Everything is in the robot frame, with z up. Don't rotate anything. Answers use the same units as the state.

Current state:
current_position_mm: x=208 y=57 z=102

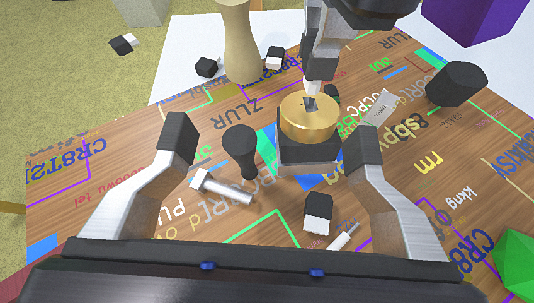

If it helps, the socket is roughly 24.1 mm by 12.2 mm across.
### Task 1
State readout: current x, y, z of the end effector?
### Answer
x=208 y=57 z=102
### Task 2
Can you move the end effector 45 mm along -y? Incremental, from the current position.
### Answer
x=0 y=-45 z=0
